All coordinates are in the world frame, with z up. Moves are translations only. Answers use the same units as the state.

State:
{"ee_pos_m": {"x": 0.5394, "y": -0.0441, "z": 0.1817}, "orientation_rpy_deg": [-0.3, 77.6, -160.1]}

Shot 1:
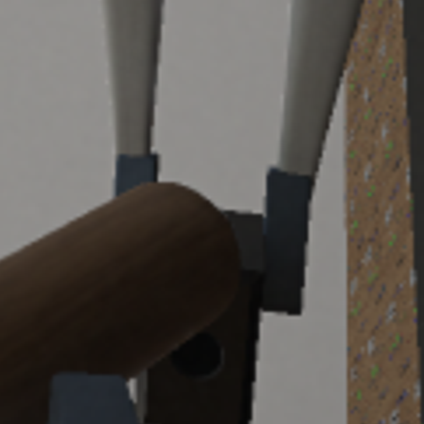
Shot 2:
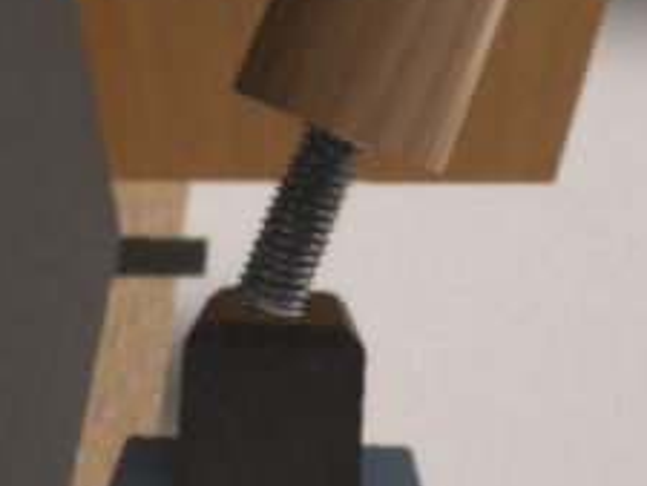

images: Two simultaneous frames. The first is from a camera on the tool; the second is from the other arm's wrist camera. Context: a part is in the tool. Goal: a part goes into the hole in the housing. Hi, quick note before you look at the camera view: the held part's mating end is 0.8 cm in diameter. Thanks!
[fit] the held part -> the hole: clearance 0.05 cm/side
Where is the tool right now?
{"x": 0.5394, "y": -0.0441, "z": 0.1817}
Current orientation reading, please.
[-0.3, 77.6, -160.1]
